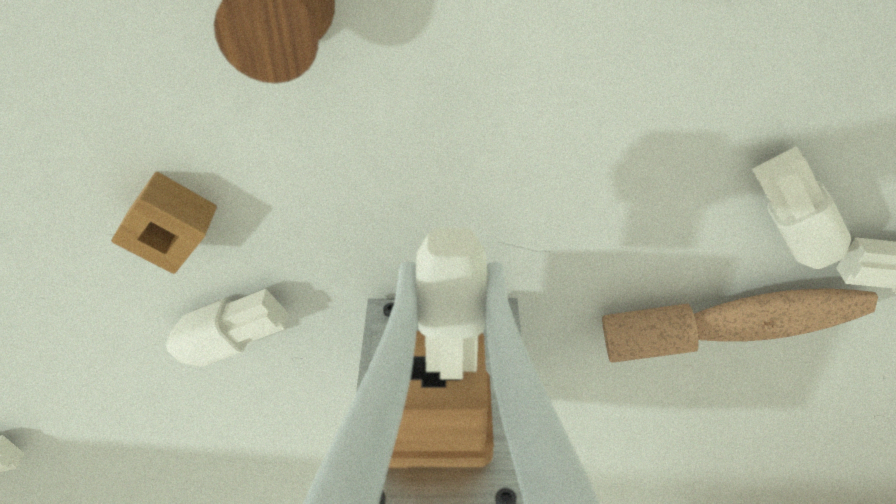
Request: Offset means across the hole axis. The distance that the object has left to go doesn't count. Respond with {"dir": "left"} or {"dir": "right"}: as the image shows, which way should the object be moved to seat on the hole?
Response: {"dir": "left"}
